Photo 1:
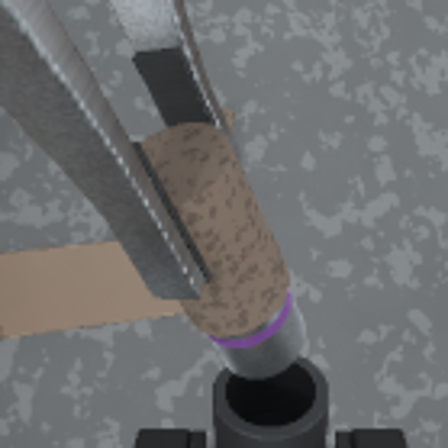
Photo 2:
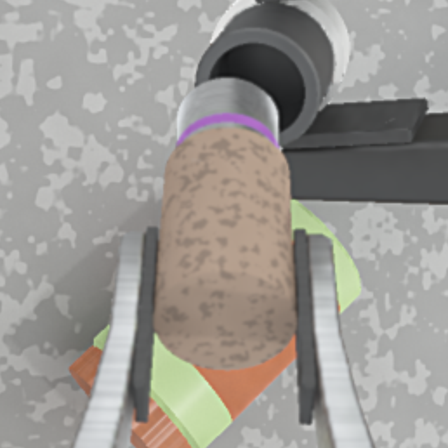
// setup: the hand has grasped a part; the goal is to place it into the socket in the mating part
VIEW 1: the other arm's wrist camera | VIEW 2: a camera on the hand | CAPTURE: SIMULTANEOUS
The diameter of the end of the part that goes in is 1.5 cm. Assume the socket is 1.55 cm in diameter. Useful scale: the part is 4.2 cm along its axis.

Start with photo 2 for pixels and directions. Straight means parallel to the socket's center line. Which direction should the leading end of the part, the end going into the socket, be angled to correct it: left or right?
right

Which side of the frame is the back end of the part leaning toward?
Right

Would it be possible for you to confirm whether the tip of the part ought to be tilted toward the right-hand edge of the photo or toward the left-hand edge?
It ought to be tilted toward the right-hand edge.

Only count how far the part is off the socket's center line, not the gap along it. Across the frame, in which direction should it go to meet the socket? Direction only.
right

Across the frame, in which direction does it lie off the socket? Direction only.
left

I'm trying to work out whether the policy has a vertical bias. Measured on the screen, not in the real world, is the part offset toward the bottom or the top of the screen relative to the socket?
Bottom

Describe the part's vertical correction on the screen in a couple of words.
Move it up

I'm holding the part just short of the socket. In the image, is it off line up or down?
down

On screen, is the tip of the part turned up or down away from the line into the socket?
up

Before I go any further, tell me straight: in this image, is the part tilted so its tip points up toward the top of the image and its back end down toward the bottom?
Yes

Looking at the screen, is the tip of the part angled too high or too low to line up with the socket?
Too high
